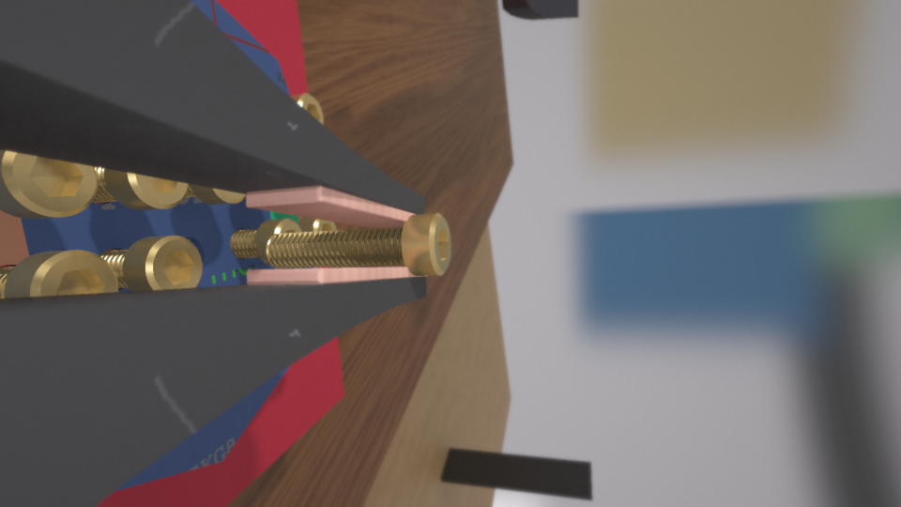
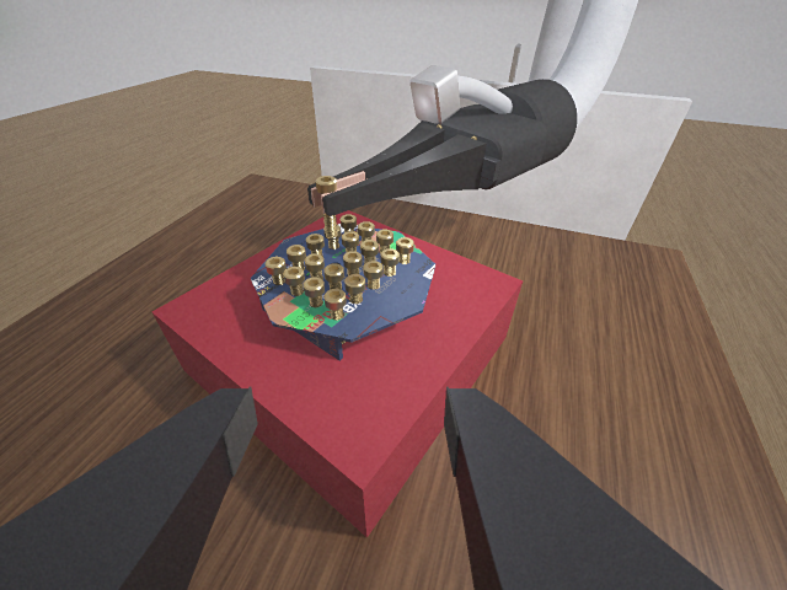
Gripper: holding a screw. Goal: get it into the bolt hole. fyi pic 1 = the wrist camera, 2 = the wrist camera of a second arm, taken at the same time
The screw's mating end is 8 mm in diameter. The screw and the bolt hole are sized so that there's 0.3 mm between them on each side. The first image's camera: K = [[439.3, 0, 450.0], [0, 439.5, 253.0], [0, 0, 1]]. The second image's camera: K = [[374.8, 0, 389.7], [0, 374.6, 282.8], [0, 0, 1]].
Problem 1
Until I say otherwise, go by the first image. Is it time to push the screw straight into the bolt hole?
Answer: Yes. It's lined up and straight, so guide it straight in.
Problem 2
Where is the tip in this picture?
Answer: (277, 250)
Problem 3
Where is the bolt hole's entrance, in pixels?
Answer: (189, 254)
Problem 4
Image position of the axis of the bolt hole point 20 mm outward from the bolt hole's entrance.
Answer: (258, 251)
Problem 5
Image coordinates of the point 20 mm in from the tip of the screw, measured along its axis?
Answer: (356, 247)
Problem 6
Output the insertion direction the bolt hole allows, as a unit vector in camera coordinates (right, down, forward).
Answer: [-0.96, 0.03, 0.29]
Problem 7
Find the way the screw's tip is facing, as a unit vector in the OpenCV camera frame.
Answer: [-0.96, 0.03, 0.29]
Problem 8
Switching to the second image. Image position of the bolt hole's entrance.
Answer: (334, 265)
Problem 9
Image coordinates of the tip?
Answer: (331, 235)
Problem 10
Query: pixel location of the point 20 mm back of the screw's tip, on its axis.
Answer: (328, 208)
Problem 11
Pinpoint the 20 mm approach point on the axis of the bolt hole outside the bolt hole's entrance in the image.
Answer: (332, 241)
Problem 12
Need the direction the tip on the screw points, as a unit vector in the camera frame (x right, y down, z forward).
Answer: [-0.01, 0.77, 0.64]
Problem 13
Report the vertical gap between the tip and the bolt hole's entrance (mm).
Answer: 25.0
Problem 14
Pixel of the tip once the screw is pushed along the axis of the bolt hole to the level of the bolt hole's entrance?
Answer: (334, 265)
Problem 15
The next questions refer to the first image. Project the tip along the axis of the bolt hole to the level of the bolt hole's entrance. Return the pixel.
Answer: (189, 254)
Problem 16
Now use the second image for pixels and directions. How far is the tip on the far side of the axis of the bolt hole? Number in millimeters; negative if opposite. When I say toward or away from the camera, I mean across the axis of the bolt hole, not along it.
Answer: -0.1
